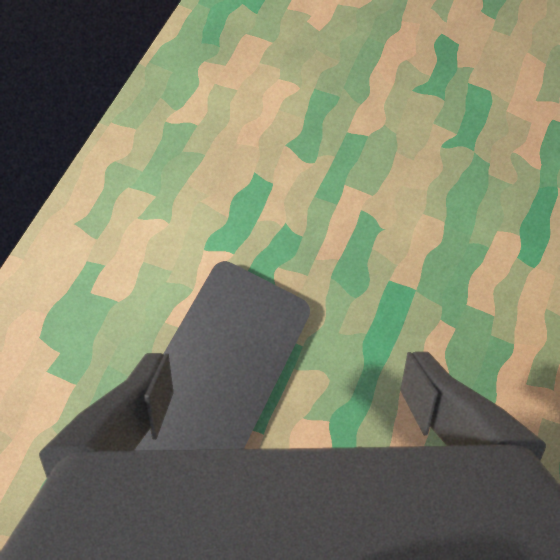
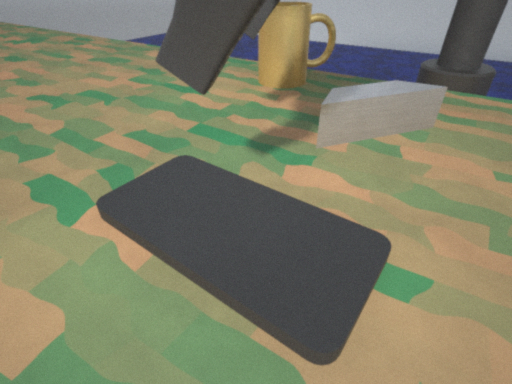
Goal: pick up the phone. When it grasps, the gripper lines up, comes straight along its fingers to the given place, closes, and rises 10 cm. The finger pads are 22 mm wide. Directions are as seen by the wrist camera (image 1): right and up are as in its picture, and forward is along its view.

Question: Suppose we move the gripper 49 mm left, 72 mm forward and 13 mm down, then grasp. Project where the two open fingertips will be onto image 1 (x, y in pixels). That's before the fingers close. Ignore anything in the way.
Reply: (131, 363) and (292, 362)

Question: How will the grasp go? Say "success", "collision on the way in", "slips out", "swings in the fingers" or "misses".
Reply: misses

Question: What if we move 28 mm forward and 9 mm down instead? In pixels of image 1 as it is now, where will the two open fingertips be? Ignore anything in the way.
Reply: (187, 375) and (385, 374)

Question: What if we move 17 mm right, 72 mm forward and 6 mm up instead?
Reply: (230, 334) and (389, 334)

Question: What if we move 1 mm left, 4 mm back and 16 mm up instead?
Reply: (166, 339) and (404, 338)

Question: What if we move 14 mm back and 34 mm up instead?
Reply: (160, 300) and (415, 300)

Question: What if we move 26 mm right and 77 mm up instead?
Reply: (228, 204) and (458, 206)

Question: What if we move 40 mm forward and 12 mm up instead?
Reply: (193, 333) and (379, 332)

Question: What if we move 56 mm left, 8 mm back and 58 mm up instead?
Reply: (35, 244) and (282, 246)

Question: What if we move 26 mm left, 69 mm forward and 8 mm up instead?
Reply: (164, 333) and (327, 332)
